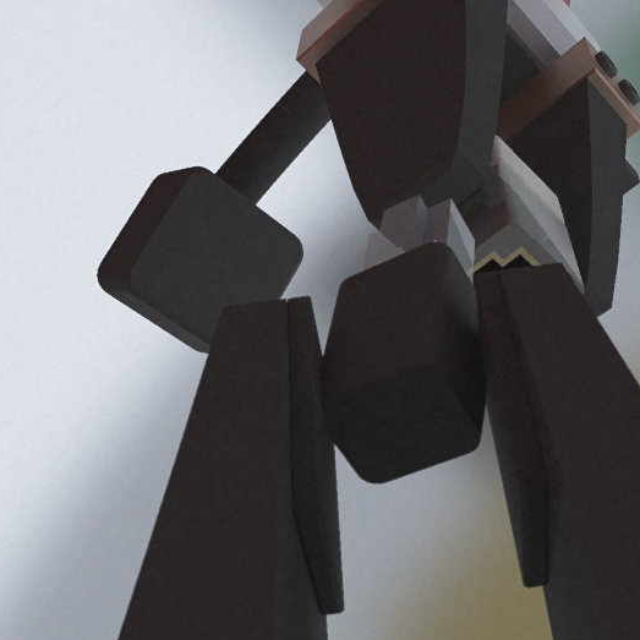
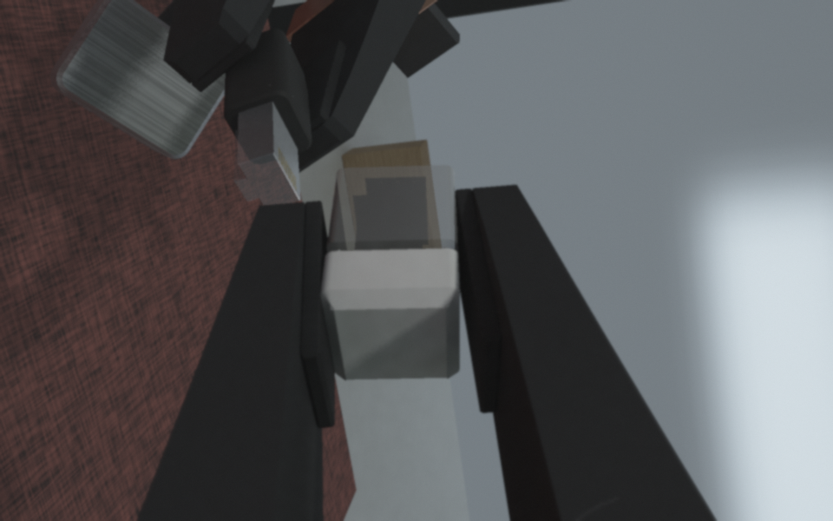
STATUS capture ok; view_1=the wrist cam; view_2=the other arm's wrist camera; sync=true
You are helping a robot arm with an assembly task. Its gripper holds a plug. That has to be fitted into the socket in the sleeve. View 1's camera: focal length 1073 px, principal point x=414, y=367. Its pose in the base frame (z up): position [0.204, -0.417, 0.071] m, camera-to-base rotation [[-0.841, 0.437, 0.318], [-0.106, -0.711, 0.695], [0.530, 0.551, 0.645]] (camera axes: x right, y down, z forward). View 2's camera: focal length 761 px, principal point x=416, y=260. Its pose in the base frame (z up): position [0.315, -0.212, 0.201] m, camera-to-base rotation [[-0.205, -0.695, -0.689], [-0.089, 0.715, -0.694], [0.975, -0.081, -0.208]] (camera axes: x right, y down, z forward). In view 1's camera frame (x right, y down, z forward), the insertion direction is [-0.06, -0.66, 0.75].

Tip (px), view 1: x=422, y=236
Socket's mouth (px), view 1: x=503, y=292
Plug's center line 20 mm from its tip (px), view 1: x=410, y=325
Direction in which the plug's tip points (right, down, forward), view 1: [0.07, -0.60, 0.80]
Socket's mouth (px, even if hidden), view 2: x=398, y=212
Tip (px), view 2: x=269, y=183
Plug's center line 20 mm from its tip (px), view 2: x=268, y=114
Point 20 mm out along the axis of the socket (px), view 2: x=400, y=137
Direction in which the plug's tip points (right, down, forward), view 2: [0.15, 0.72, -0.68]
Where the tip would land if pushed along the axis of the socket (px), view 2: x=259, y=231
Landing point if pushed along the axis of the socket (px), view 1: x=416, y=185
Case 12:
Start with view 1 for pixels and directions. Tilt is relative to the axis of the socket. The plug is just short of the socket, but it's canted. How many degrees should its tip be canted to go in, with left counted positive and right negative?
+7°
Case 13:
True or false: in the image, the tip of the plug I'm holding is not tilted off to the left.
True
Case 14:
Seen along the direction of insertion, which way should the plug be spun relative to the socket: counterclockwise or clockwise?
It should be spun counterclockwise.
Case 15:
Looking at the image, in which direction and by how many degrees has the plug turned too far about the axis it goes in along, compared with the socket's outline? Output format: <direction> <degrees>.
clockwise 14
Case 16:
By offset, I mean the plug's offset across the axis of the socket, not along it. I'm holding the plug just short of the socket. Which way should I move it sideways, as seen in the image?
Right.
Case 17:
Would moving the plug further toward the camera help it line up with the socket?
No
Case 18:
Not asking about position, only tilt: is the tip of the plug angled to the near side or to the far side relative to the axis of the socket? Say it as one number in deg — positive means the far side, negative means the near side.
6
